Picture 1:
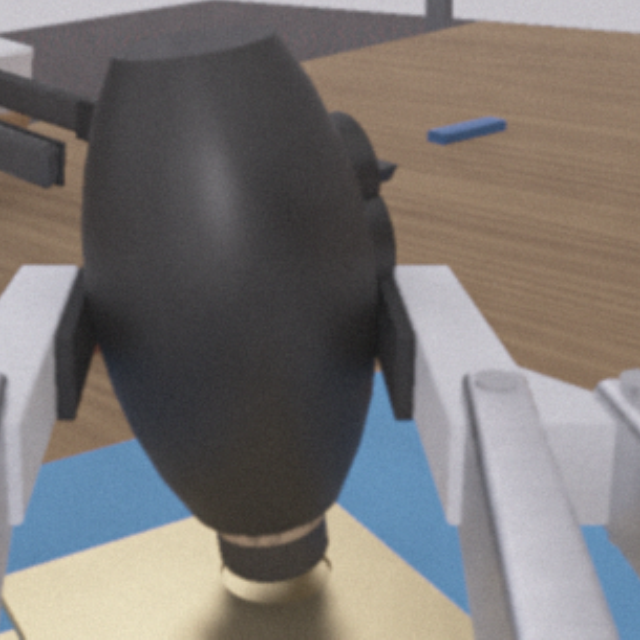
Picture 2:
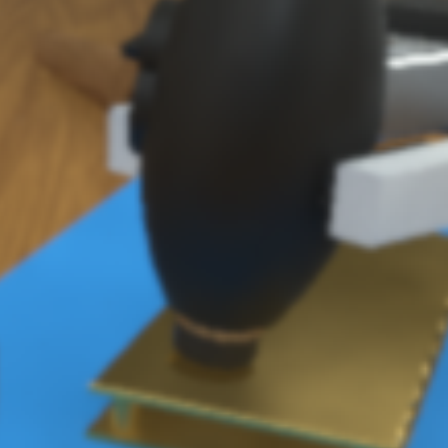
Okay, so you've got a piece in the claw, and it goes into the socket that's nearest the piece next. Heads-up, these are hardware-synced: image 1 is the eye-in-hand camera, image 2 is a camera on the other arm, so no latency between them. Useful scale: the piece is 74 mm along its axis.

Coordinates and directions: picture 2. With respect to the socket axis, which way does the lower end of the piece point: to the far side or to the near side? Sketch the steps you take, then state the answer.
If it were straight, the piece would be seen about 67° from end-on
It's seen about 63° from end-on
Its top leans 67 - 63 = 4° to the near side, so its lower end points to the far side
Answer: far side
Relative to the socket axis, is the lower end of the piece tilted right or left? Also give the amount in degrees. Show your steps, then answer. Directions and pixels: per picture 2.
Lower end at (213, 349)
50 mm back along its center line: (269, 83)
If it were straight, that would be at (243, 75)
The difference has a component of 26.5 px right
At about 6.15 px/mm, that's 26.5 / 6.15 = 4.3 mm
Its top leans asin(4.3 / 50) = 5° that way, so its lower end points left
Answer: 5° left
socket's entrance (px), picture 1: (275, 568)
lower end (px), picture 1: (275, 551)
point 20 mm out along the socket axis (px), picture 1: (271, 441)
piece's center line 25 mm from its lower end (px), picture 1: (249, 391)
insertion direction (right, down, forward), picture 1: [0.04, 0.97, 0.24]
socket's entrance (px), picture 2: (212, 363)
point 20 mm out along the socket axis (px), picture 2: (222, 261)
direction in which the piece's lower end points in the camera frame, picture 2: [-0.12, 0.86, 0.50]
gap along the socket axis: 2.9 mm
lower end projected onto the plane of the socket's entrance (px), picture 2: (212, 363)
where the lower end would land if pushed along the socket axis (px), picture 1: (275, 569)
